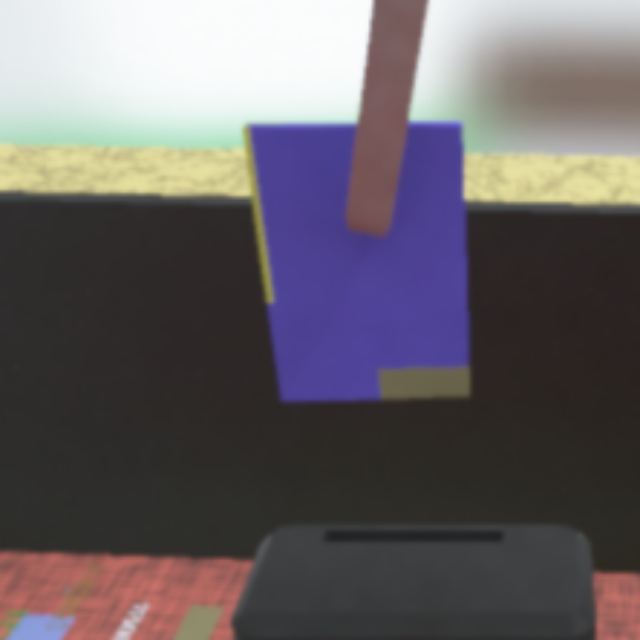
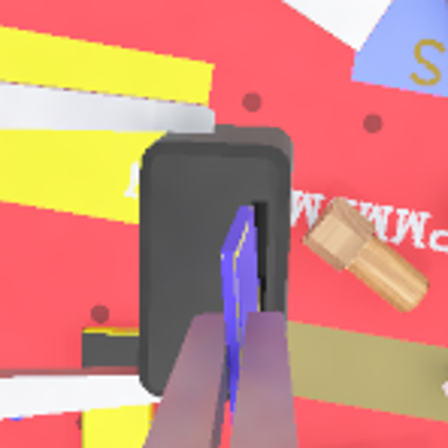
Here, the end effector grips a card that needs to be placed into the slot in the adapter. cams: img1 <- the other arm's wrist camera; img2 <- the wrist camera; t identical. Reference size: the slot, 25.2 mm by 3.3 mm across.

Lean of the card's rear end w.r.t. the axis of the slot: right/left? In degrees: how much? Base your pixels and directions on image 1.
0°
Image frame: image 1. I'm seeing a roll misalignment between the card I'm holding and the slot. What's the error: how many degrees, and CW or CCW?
5° CCW
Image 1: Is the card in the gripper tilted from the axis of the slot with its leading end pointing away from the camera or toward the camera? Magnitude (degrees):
away, 1°
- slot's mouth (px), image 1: [413, 536]
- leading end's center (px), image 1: [376, 396]
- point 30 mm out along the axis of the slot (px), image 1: [397, 327]
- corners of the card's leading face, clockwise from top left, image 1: [283, 396], [469, 390], [469, 397], [281, 402]
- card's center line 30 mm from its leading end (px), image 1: [355, 143]
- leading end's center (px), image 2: [251, 280]
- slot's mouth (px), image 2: [256, 270]
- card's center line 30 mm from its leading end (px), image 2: [235, 338]
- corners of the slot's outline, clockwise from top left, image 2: [249, 200], [268, 201], [264, 339], [245, 338]
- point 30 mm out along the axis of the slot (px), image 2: [246, 317]
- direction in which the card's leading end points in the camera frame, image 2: [-0.01, -0.21, 0.98]
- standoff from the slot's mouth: 21 mm
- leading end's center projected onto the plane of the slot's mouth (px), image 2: [258, 252]
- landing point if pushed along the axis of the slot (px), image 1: [389, 536]
